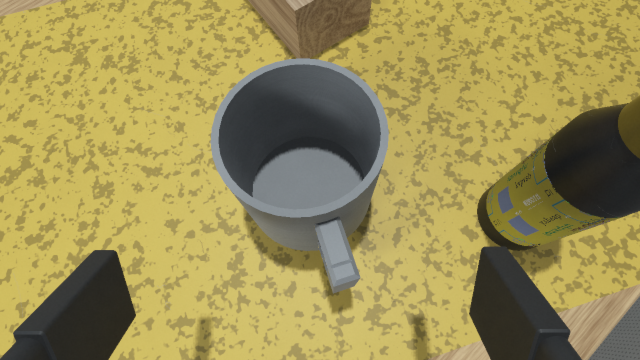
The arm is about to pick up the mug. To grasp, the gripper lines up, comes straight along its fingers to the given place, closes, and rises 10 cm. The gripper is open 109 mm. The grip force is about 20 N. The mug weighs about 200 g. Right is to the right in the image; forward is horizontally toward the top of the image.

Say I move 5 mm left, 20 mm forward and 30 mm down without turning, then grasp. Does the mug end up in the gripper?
No

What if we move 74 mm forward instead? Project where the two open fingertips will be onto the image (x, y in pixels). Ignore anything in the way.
[162, 86] and [445, 80]

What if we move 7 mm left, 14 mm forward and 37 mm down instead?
[162, 258] and [419, 256]

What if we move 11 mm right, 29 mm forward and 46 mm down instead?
[215, 227] and [453, 224]

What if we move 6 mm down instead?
[137, 285] and [467, 283]

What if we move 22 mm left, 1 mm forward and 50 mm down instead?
[138, 292] and [383, 290]

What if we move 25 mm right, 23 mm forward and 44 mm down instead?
[242, 240] and [488, 237]

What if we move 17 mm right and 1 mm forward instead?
[181, 281] and [529, 278]

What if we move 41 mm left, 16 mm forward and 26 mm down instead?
[68, 248] and [339, 245]
